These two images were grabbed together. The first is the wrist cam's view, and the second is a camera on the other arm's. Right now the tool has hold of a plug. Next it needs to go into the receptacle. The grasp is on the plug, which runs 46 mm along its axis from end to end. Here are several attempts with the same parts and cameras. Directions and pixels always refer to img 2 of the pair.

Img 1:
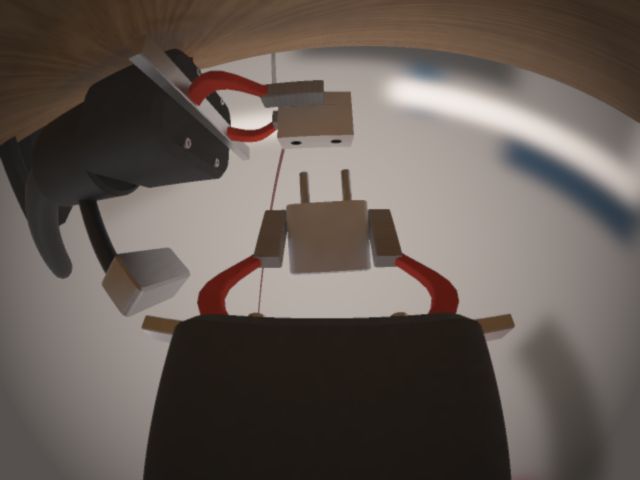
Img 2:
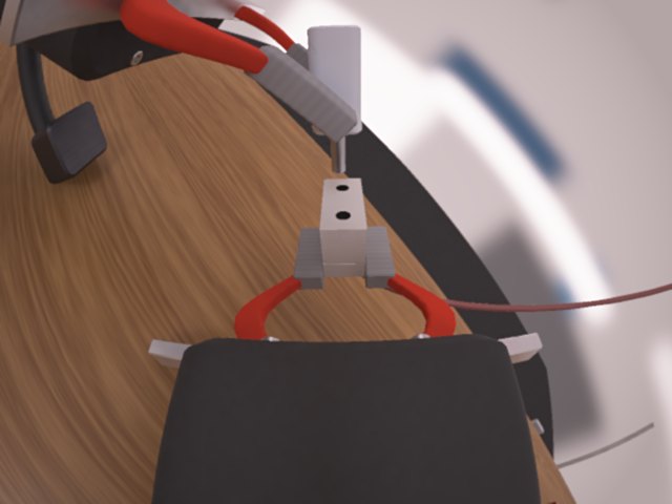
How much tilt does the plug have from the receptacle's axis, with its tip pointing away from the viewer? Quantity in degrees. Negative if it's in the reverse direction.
-2

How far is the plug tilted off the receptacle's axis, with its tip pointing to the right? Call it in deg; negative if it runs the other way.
0

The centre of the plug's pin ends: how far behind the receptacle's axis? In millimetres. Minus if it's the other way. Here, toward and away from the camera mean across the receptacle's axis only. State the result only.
3.6

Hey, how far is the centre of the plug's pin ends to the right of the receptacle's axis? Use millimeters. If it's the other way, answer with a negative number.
-1.2
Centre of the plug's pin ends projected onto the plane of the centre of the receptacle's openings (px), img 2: (339, 195)

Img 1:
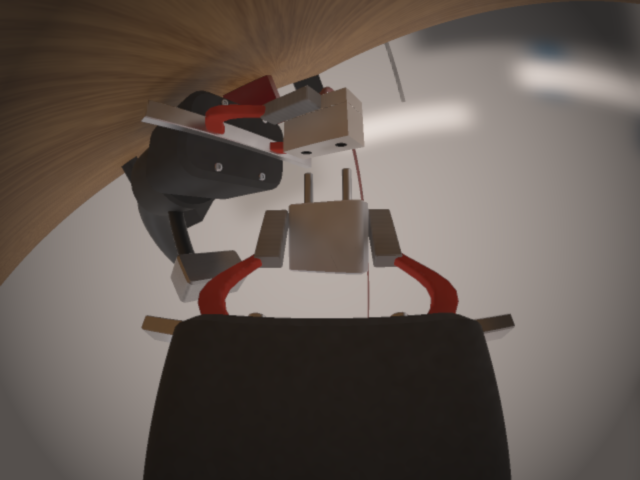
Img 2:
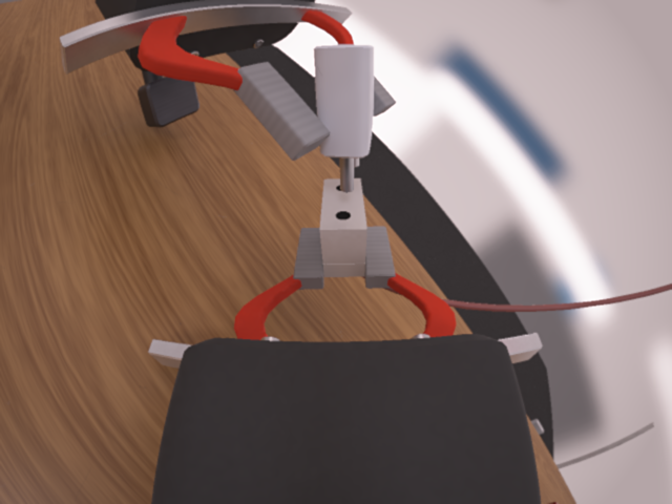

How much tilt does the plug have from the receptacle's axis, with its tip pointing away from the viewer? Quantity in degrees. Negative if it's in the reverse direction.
0

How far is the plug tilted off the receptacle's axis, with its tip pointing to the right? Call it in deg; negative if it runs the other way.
0

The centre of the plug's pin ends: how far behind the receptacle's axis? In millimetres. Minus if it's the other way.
0.2

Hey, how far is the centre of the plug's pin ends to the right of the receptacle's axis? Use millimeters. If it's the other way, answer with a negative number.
2.9
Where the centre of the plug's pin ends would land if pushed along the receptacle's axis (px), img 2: (350, 200)
